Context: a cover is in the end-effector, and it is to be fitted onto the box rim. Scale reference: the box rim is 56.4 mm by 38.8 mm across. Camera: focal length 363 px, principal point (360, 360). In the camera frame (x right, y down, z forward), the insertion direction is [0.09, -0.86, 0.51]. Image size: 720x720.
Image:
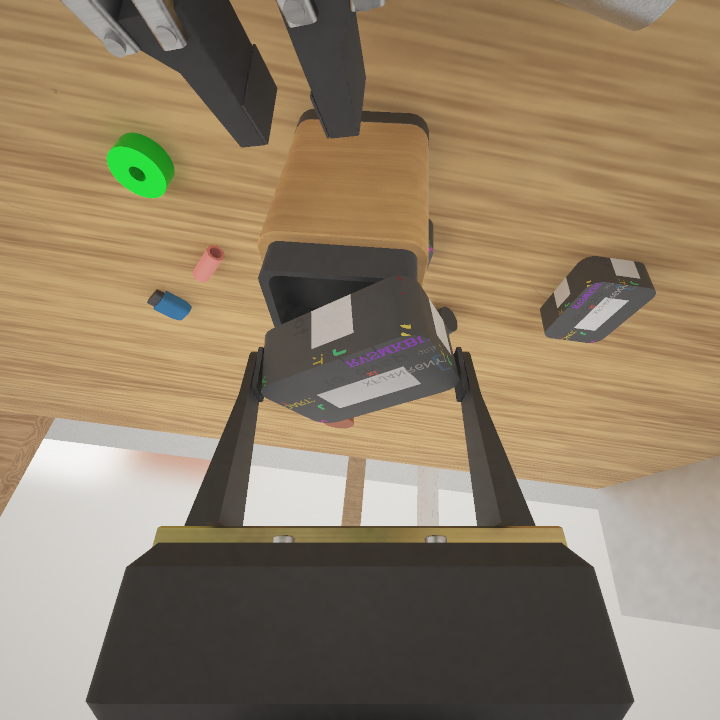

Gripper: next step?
Tilt the cover's rear end 10° left, pivoting on its leading end. Turn it 30° clockwise, as seen from its rear end. Shift the cover 8.2 mm left and 1.8 mm towards the camera. Then guide it straight on.
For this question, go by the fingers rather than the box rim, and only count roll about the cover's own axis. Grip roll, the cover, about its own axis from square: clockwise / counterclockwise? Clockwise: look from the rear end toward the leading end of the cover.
counterclockwise
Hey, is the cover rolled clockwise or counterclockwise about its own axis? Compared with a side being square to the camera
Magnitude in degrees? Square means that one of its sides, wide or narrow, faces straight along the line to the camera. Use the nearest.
counterclockwise, 27°
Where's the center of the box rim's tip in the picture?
(338, 310)
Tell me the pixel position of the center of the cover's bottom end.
(357, 335)
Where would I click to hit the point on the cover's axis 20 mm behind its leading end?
(361, 382)
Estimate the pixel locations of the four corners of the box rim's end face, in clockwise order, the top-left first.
(254, 269), (419, 280), (406, 344), (276, 333)
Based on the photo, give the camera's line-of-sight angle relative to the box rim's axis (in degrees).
52°
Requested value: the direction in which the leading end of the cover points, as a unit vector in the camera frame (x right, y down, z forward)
[-0.08, -0.86, 0.50]
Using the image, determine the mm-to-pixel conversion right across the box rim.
2.6
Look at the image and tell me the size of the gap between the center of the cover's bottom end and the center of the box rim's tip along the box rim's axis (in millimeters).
8.8 mm
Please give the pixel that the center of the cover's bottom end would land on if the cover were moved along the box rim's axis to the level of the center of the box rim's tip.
(359, 316)
